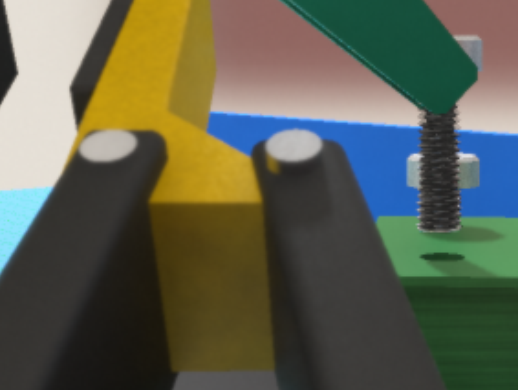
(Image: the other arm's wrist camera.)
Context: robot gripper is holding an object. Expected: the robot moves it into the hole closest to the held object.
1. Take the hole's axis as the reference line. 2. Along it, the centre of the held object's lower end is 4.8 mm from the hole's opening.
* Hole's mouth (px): [442, 256]
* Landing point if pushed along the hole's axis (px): [438, 257]
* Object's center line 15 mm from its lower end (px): [439, 146]
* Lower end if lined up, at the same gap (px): [442, 230]
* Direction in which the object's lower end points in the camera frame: [0.00, 1.00, 0.00]

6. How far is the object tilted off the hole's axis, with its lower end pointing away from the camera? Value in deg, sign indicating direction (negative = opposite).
0

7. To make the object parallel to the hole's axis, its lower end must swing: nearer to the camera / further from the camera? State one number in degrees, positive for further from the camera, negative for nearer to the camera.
0
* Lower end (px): [438, 230]
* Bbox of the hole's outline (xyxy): [419, 252, 465, 261]
